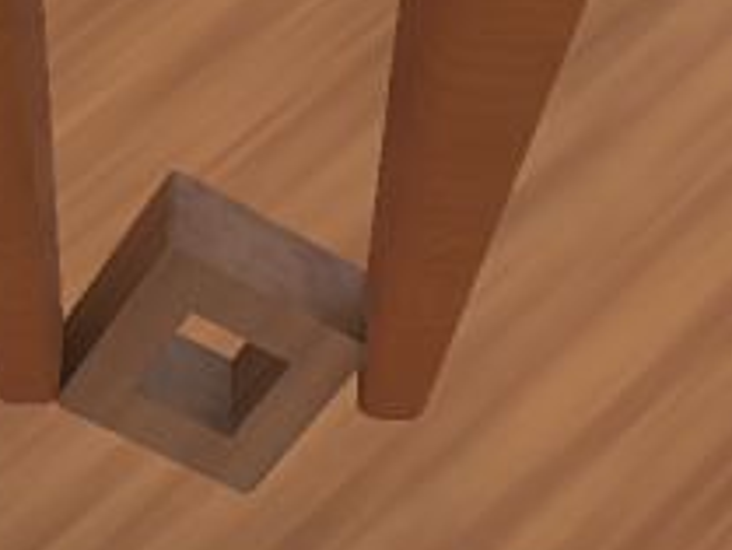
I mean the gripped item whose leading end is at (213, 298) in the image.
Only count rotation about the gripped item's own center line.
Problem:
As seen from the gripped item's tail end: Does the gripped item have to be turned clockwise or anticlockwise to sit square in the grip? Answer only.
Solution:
Anticlockwise
